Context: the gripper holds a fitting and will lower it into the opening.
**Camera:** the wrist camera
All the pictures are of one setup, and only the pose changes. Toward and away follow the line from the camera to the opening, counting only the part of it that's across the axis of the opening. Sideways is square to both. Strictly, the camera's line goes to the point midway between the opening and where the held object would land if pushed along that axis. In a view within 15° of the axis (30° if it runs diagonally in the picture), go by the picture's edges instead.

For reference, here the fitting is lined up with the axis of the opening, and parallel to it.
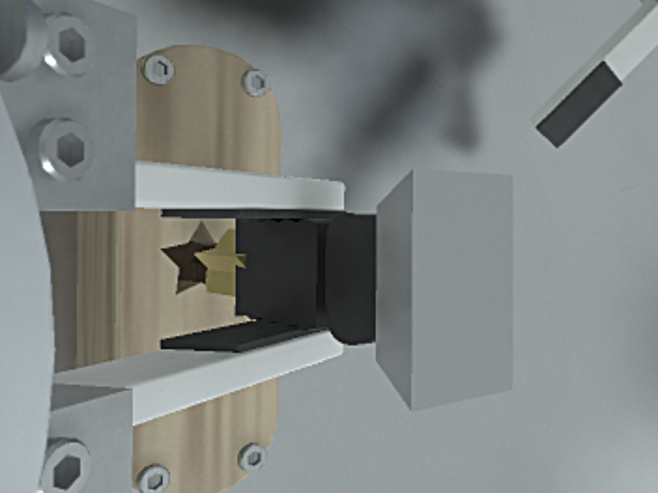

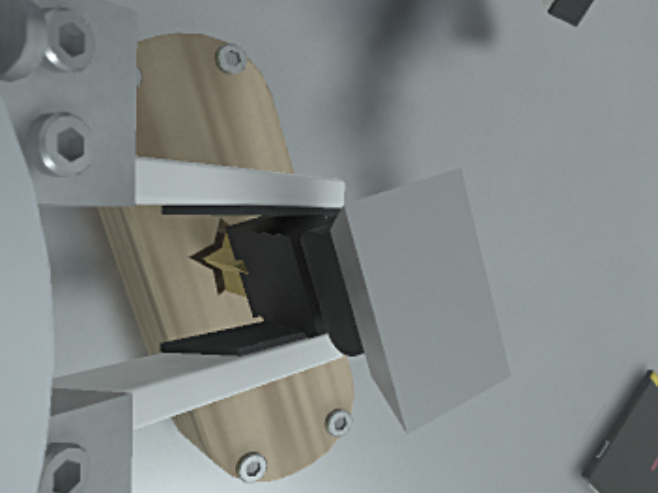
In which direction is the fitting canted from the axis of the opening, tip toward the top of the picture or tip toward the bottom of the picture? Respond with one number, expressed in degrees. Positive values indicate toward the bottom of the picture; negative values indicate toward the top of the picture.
0

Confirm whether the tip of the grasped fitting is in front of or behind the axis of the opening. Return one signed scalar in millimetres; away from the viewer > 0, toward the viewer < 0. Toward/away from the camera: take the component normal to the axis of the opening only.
0

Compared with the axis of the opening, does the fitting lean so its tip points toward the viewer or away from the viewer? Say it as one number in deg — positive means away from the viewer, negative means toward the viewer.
0
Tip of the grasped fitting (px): [232, 257]

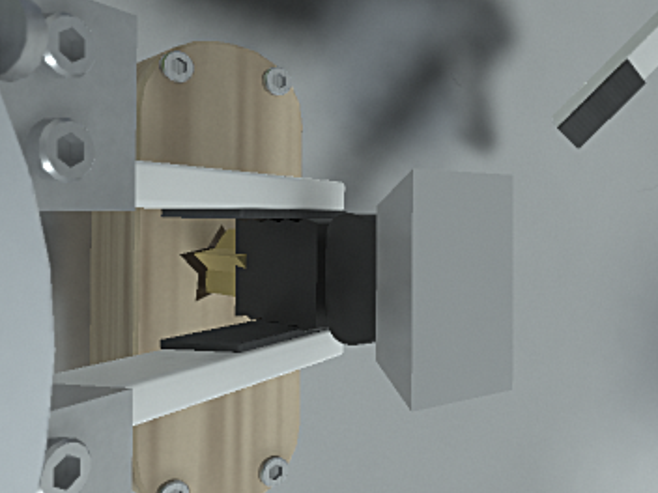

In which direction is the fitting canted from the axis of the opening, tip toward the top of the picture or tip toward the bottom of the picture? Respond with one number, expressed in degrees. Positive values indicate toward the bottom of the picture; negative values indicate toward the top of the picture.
0

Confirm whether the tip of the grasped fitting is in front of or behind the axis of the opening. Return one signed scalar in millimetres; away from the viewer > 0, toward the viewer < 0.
0

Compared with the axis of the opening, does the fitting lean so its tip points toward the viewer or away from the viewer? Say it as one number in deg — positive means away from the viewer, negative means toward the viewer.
0
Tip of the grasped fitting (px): [220, 262]

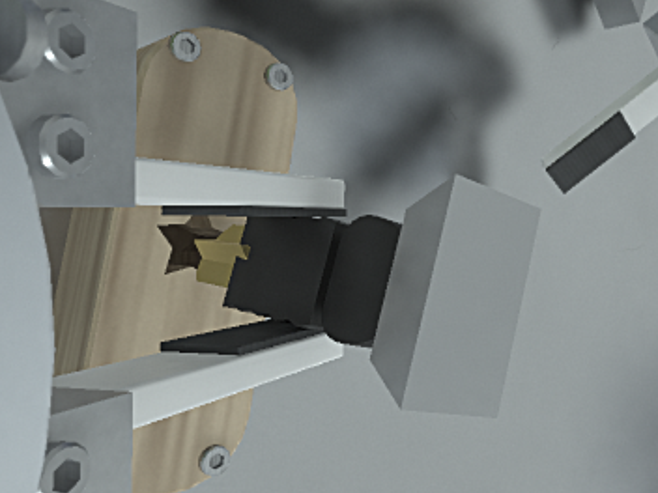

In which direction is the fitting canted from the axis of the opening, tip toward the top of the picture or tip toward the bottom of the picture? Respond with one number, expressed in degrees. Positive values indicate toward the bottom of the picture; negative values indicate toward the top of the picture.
-2

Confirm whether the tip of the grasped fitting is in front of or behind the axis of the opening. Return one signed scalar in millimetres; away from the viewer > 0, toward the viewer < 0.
1

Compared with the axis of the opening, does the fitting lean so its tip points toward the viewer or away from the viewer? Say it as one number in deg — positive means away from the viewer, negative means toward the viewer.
-2
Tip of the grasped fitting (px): [215, 256]

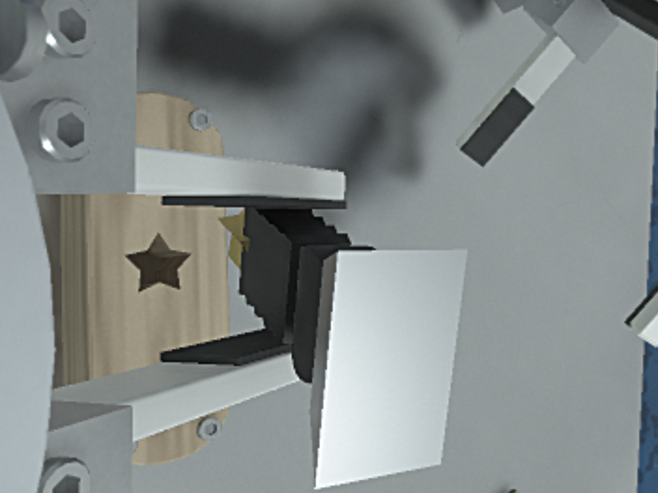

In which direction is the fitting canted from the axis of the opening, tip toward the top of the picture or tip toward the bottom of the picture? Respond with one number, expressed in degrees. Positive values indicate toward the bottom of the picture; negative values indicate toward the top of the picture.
-16

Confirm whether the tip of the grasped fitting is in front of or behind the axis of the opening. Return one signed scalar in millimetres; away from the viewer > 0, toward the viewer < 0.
1

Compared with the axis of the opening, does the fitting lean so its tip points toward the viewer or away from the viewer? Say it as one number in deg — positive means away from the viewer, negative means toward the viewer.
13
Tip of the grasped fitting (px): [246, 224]

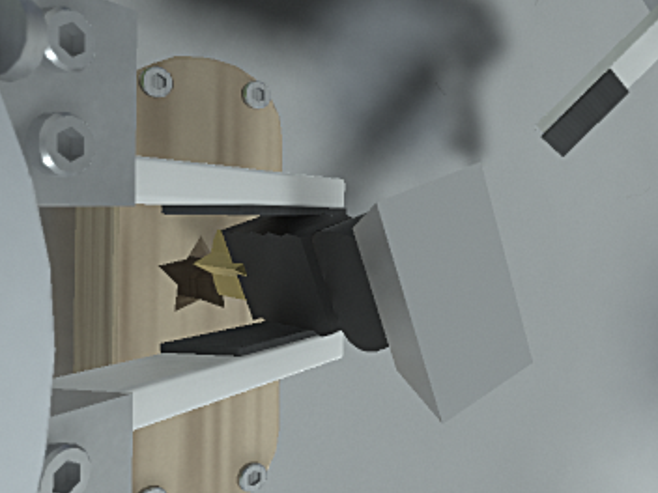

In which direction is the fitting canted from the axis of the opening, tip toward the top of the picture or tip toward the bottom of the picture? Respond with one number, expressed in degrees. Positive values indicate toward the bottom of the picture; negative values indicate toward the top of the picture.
-1

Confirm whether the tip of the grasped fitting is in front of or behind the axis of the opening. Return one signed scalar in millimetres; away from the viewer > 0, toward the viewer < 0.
1

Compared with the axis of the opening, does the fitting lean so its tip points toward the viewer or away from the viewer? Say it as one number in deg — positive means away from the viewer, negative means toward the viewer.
0
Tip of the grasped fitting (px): [221, 260]

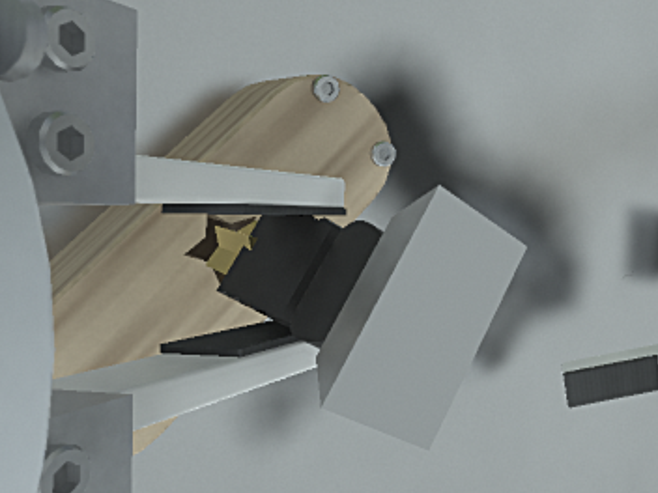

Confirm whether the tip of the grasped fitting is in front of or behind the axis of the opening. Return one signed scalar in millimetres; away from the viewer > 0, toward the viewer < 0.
0

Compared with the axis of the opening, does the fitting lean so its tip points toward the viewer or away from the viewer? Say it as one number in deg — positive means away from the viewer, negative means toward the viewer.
1
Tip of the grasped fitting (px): [232, 247]

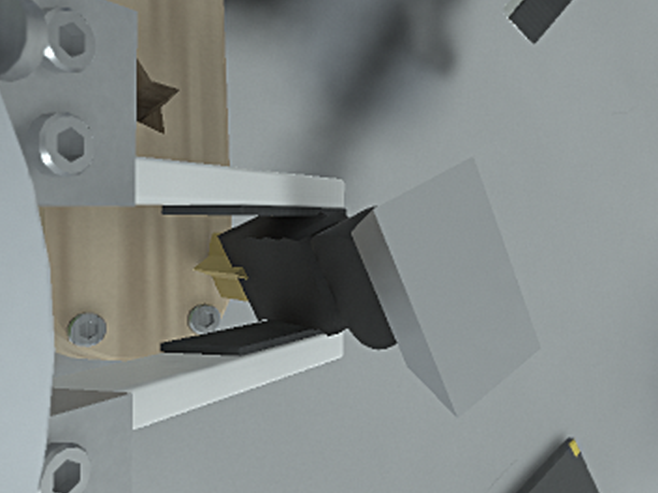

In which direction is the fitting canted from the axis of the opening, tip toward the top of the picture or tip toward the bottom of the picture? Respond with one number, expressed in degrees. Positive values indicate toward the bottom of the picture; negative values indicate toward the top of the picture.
-6
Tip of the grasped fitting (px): [220, 262]
